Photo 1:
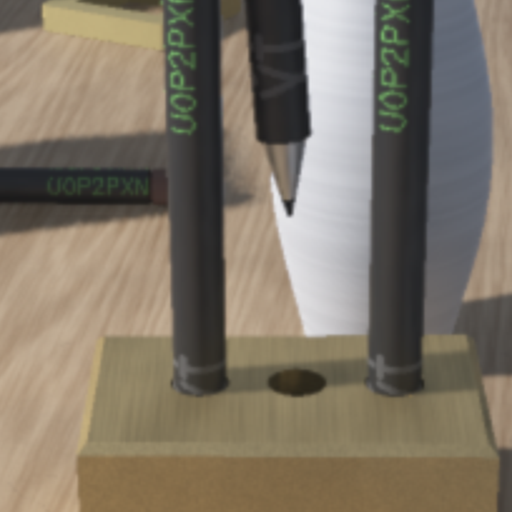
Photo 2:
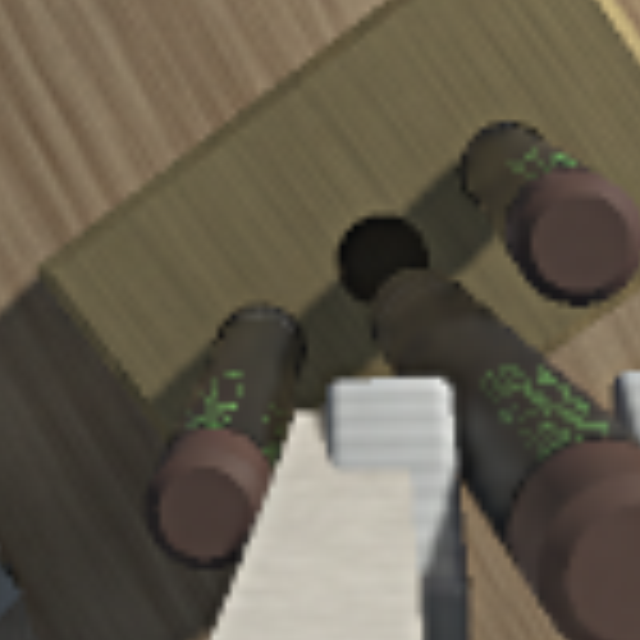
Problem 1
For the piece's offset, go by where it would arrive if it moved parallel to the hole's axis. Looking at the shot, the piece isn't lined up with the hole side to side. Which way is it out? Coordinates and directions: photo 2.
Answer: Right
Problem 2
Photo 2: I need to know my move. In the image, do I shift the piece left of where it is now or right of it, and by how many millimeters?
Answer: Left of it, 1.7 mm
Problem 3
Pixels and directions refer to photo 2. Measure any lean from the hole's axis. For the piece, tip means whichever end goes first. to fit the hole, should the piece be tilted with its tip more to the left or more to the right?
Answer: right
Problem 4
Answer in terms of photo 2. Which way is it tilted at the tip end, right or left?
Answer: left
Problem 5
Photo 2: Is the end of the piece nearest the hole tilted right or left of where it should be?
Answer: left
